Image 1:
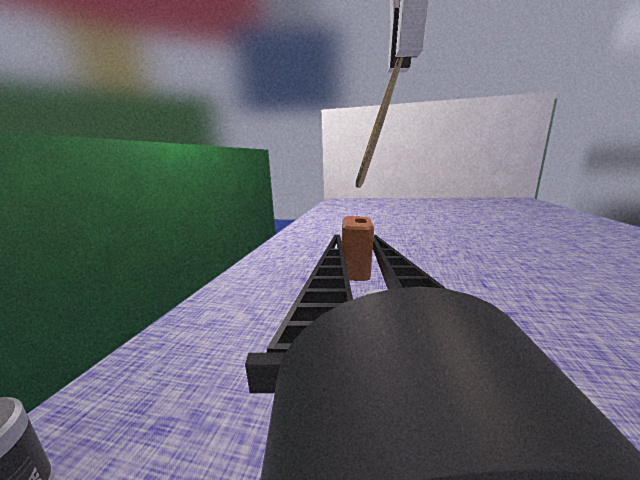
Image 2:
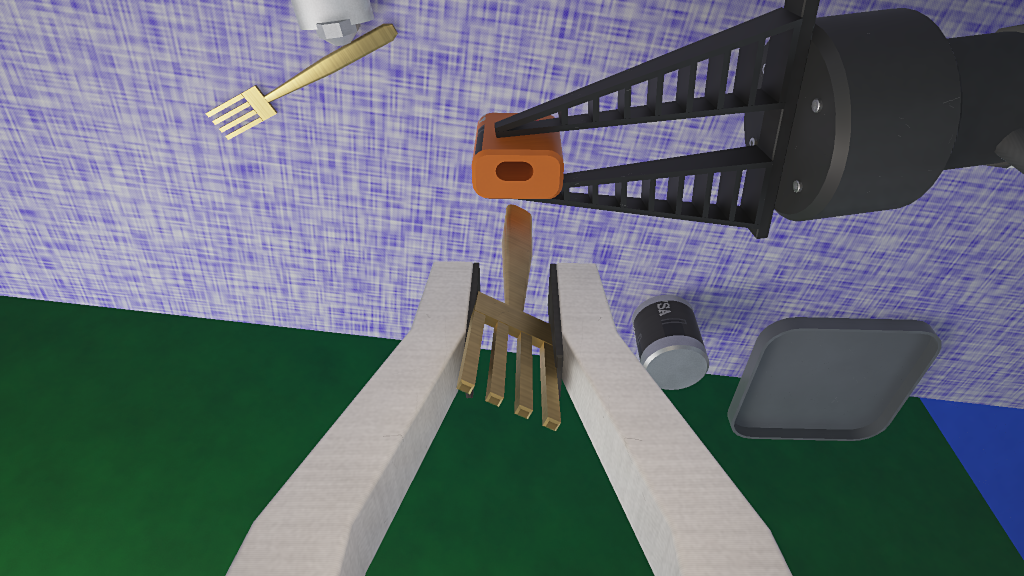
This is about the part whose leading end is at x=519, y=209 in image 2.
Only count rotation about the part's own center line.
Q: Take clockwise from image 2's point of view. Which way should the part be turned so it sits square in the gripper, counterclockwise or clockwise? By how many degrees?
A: 25.5° counterclockwise

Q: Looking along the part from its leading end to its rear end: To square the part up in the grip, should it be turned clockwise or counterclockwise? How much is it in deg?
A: 25.5° clockwise

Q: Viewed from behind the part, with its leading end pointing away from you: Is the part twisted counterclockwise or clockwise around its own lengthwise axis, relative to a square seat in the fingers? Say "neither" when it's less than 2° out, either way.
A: Clockwise
